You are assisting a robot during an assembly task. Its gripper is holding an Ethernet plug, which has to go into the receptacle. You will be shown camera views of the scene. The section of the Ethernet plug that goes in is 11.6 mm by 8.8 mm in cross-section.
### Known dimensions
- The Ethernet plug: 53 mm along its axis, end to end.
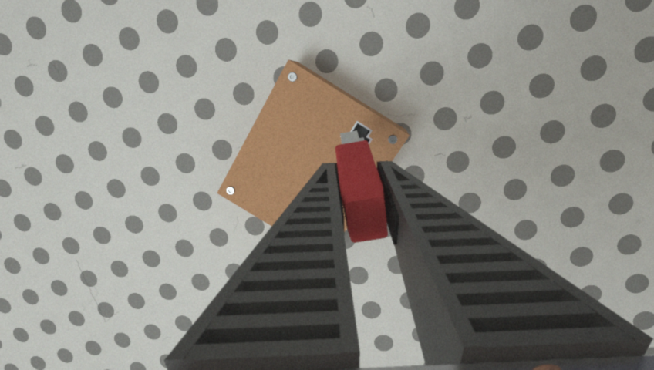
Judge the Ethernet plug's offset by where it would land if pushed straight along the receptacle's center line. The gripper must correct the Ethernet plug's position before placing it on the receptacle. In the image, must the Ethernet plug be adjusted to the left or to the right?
To the right
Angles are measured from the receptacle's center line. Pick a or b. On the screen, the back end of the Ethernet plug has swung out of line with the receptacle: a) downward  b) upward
a
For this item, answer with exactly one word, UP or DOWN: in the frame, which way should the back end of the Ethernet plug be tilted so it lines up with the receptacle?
UP
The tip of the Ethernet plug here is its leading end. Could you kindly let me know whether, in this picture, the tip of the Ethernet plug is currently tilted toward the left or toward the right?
The tip is tilted toward the left.
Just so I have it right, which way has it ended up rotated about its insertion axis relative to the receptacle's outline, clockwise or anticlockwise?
Anticlockwise
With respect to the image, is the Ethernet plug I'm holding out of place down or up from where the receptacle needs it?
up
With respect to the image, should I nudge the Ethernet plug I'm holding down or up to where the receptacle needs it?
down
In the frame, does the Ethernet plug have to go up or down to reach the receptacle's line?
It has to go down in the frame.
